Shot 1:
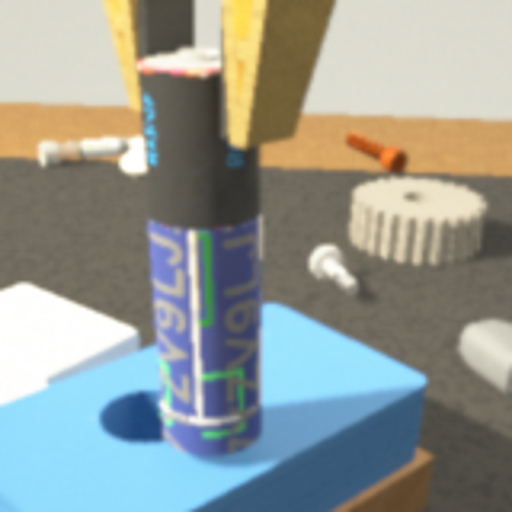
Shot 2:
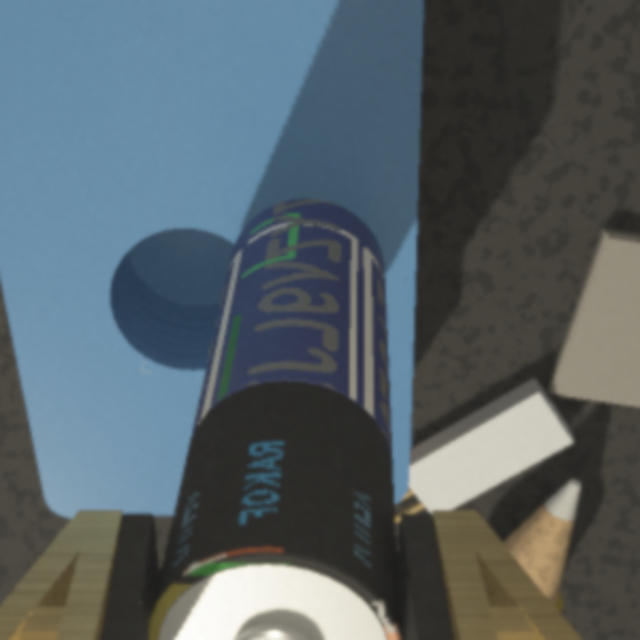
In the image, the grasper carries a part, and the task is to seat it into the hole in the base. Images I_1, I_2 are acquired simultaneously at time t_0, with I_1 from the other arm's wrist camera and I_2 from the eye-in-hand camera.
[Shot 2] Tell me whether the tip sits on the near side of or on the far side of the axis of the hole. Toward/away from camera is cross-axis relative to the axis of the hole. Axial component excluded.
near side
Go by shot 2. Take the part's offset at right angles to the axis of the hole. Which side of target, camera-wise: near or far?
Near.
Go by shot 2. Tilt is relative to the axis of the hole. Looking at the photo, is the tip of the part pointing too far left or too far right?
It's pointing too far right.
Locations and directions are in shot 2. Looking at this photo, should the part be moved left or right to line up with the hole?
It should be moved left.
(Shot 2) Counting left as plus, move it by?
14 mm
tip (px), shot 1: [213, 430]
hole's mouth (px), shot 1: [148, 415]
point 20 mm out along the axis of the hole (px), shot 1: [144, 323]
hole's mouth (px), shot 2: [187, 302]
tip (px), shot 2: [307, 272]
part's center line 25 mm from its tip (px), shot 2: [297, 378]
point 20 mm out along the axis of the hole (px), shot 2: [176, 384]
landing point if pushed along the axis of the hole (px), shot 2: [306, 264]
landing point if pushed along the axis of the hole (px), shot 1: [213, 440]
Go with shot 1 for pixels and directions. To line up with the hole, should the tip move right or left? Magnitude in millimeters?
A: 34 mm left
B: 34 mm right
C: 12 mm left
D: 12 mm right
C
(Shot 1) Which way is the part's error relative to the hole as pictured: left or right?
Right
